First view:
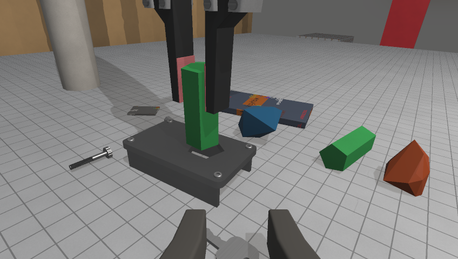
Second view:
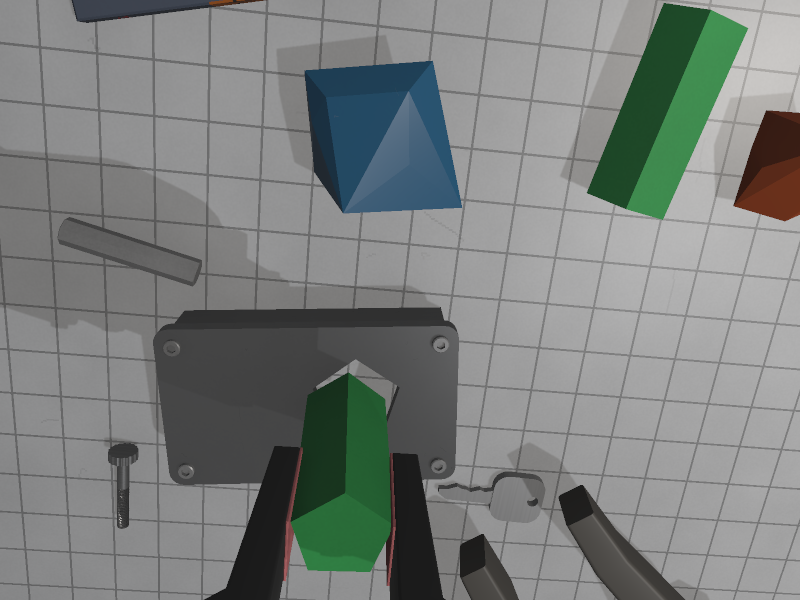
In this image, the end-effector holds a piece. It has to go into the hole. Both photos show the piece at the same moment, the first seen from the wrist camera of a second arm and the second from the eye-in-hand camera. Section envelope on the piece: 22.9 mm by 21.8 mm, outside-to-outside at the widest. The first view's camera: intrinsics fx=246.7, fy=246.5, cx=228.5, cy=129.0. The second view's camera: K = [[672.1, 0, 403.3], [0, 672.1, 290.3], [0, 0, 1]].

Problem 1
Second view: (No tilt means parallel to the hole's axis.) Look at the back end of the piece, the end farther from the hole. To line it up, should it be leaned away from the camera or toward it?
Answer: Toward it

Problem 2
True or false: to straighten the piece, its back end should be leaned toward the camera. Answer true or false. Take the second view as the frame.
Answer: true

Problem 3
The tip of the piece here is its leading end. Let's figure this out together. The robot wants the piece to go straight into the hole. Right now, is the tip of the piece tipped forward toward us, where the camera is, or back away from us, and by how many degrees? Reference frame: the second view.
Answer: Forward toward us, 3 degrees.

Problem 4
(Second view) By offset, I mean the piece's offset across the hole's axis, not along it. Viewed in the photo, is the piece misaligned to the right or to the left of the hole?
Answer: Left

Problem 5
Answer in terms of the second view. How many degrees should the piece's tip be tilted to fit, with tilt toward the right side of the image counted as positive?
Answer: 2°

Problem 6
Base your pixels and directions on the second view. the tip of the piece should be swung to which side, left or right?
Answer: right

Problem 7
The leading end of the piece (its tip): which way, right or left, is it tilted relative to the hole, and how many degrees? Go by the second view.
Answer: Left, 2°

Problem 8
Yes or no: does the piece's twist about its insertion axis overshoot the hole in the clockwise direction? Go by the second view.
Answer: Yes
